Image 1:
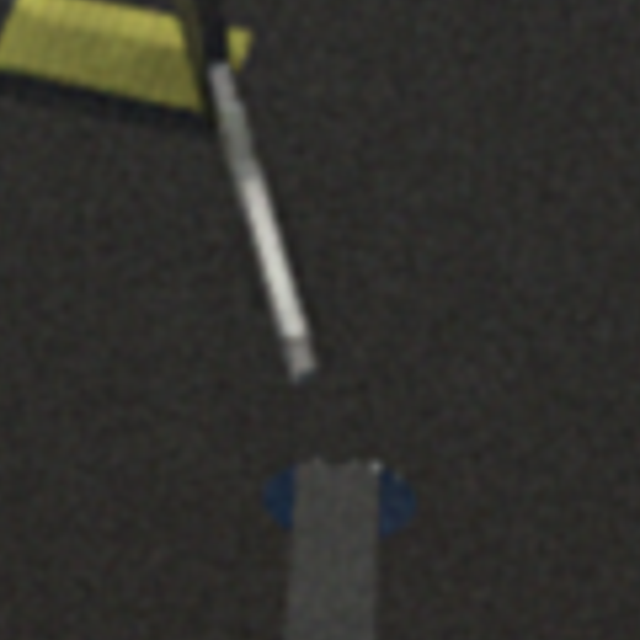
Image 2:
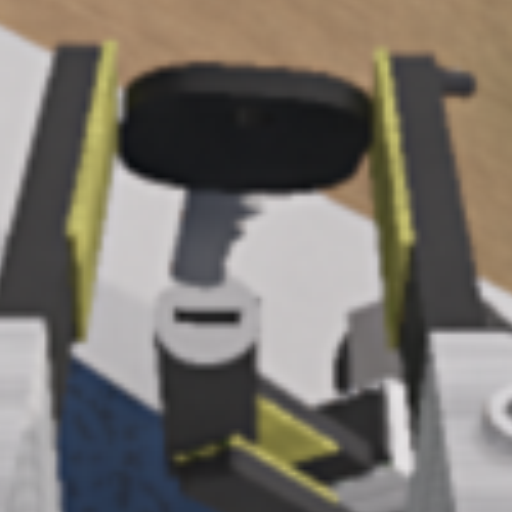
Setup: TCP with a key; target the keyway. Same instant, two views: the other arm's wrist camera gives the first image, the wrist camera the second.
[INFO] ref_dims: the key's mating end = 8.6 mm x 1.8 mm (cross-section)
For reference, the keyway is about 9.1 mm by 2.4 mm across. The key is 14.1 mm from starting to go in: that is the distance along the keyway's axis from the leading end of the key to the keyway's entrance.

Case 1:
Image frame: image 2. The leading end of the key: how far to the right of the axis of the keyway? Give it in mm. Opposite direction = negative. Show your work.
Tip at x=202, y=280, keyway at x=207, y=316
Gap along the axis ≈ 14.1 mm
Pushed straight in, it lands at x=204, y=342
Its miss has a component of 4.0 px to the left
Scale that way ≈ 7.54 px/mm
Offset = 4.0 / 7.54 = 0.5 mm
=> -0.5
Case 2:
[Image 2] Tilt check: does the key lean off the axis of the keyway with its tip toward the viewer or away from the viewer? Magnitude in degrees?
18 deg away
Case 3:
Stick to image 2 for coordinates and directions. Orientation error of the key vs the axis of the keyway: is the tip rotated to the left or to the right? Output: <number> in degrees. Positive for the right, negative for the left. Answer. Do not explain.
-6
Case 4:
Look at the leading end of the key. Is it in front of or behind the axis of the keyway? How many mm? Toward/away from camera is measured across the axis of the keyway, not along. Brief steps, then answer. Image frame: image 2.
Image 2: tip at x=202, y=280, keyway at x=207, y=316
Image 1: tip at x=304, y=377, keyway at x=339, y=502
Let g be the gap along the axis, d the offset away from image 2's camera, and s the offset to the right in image 2
s ≈ -0.5 mm
In image 2 it looks 4.4 mm out along the axis: 0.56 g + 0.83 d = 4.4
In image 1 it looks 11.7 mm out along the axis: 0.85 g - 0.01 d + 0.53 s = 11.7
Solving: g = 14.0 mm, d = -4.2 mm
=> 4.2 mm in front
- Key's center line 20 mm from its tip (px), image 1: x=254, y=202
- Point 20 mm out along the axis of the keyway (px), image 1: x=349, y=326
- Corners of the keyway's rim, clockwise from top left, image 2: x=174, y=308, x=242, y=309, x=241, y=324, x=173, y=323
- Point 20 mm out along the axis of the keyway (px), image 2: x=204, y=225
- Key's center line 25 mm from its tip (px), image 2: x=221, y=210
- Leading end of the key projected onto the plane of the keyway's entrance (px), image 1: x=296, y=502
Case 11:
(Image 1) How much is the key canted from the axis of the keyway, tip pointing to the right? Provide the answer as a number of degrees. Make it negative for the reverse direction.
18
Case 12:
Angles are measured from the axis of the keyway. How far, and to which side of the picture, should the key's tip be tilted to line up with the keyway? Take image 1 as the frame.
18° to the left
